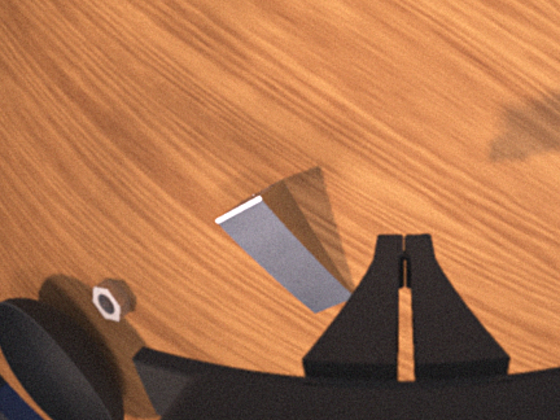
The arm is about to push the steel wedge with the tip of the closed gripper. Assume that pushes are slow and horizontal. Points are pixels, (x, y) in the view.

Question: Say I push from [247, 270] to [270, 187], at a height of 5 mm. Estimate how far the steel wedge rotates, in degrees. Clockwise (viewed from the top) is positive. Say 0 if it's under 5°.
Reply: 35

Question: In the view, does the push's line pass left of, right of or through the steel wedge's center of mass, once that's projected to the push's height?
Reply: Left of it

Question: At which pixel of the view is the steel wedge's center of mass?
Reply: [281, 240]

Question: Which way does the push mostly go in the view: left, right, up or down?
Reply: up
